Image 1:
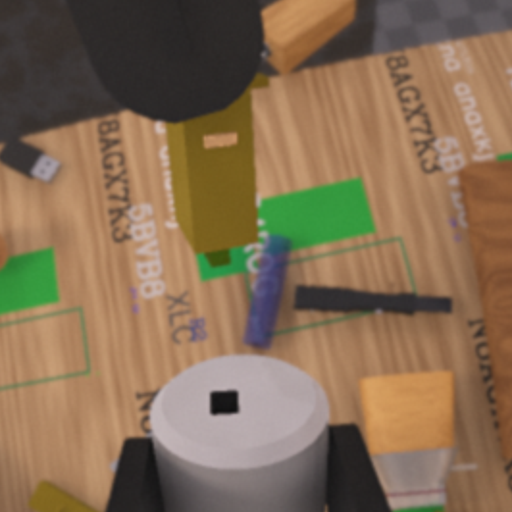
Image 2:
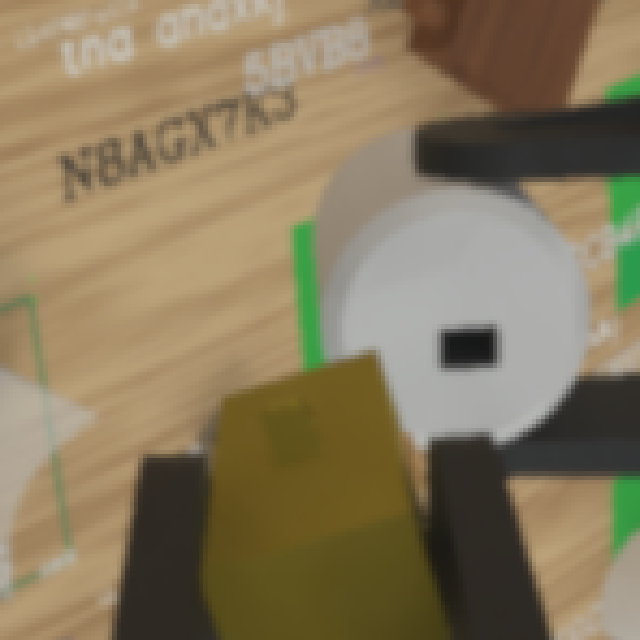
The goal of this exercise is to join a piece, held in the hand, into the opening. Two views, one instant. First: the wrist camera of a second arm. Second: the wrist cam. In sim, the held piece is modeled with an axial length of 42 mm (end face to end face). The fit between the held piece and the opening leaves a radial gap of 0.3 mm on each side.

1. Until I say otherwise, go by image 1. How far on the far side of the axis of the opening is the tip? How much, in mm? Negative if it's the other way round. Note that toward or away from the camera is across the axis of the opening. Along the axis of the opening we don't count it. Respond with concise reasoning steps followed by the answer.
Image 1: tip at (217, 260), opening at (224, 402)
Image 2: tip at (315, 405), opening at (469, 347)
Let g be the gap along the axis, d the offset away from image 1's camera, and s the offset to the right in image 1
s ≈ 0.5 mm
In image 1 it looks 21.3 mm out along the axis: 0.79 g + 0.61 d = 21.3
In image 2 it looks -14.1 mm across the axis (right is positive): -0.95 d + 0.31 s = -14.1
Solving: g = 15.4 mm, d = 15.0 mm
Final answer: 15.0

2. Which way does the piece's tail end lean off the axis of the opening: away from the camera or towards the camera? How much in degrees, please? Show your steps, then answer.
Tip at (217, 260)
20 mm back along its center line: (207, 132)
If it were straight, that would be at (207, 132)
The difference has a component of 0.1 px away from the camera
At about 2.01 px/mm, that's 0.1 / 2.01 = 0.0 mm
Its tail end leans asin(0.0 / 20) = 0° that way
Final answer: 0°

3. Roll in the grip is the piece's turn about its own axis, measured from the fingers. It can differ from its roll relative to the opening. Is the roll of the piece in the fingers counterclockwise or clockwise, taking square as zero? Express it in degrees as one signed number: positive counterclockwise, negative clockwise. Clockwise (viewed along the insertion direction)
14

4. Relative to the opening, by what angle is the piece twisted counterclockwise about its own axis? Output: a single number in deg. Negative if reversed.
14

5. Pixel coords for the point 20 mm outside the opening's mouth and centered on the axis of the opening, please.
(214, 280)

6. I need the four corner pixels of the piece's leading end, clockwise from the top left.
(203, 255), (222, 252), (231, 264), (211, 268)

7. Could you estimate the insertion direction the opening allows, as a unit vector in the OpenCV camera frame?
[0.08, 0.89, 0.44]

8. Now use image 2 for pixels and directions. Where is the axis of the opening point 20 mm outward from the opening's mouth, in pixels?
(495, 411)

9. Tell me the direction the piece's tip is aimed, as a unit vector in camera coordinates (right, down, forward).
[0.03, -0.11, 0.99]

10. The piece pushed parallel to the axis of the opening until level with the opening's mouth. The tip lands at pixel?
(312, 356)

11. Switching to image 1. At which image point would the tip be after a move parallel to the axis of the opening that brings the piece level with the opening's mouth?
(223, 345)
